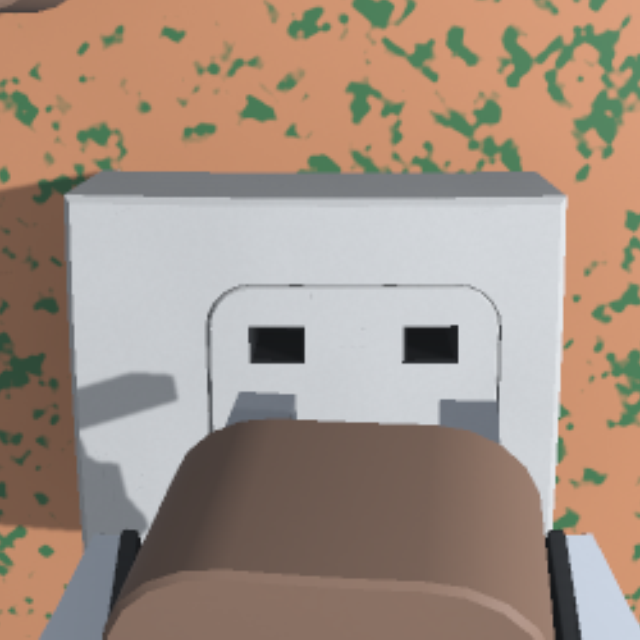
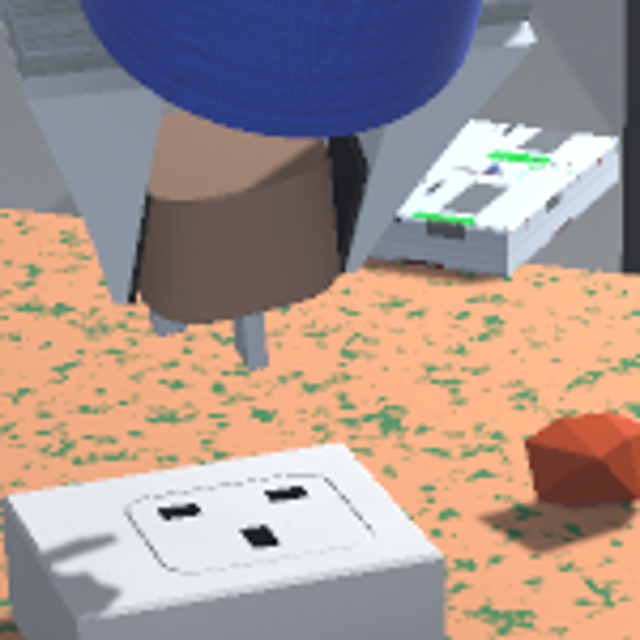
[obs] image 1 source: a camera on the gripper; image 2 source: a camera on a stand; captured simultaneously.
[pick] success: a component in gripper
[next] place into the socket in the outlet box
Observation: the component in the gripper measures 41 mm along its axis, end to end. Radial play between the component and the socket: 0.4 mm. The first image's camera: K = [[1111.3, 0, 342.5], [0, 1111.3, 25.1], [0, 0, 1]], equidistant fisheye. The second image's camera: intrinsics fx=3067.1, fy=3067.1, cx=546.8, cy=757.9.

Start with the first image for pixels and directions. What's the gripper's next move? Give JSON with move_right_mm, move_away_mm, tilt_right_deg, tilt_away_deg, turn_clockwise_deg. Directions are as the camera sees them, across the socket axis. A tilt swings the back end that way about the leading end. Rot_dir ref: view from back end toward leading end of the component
{"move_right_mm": -1.4, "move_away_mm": 3.7, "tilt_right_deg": 6, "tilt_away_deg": -8, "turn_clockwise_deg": 0}
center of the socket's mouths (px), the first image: (353, 407)
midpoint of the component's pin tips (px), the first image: (367, 482)
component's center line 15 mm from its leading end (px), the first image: (355, 559)
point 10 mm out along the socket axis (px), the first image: (354, 431)
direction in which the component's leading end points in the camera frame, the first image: [0.10, -0.16, 0.98]
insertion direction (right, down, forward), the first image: [0.00, -0.01, 1.00]
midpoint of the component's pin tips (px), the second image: (240, 341)
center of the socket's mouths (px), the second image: (248, 521)
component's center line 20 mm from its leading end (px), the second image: (229, 249)
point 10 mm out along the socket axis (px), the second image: (245, 474)
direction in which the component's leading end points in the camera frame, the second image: [0.03, 0.77, 0.64]
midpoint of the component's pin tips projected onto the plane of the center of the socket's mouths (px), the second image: (248, 513)
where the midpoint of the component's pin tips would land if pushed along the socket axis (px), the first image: (362, 382)
